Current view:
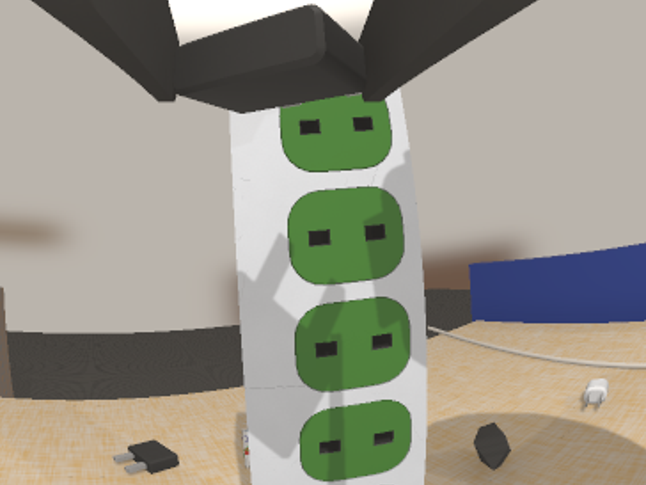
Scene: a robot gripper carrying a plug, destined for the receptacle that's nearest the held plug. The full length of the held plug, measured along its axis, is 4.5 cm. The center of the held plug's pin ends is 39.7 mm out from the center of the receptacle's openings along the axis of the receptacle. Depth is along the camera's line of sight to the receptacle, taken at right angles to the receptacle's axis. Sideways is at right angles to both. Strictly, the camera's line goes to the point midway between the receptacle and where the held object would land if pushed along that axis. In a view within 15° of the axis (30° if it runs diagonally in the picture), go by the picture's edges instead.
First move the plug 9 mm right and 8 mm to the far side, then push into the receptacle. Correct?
No. Swing the plug's back end 25.9 degrees right and 23.6 degrees to the far side, pivoting on its tip. Roll it 3.3 degrees counterclockwise, as seen from its back end. Then make that move, and slide it straight in.
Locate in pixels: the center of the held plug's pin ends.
[324, 95]
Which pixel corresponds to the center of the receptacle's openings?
[336, 125]
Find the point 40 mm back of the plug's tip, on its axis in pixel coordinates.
[250, 57]
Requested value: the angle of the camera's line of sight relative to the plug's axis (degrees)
27.9 degrees
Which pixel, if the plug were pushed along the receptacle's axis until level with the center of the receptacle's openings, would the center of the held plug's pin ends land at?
[308, 129]
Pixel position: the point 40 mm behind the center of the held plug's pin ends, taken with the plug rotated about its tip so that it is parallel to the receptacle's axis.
[352, 31]
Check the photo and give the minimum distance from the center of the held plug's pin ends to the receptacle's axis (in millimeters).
12 mm
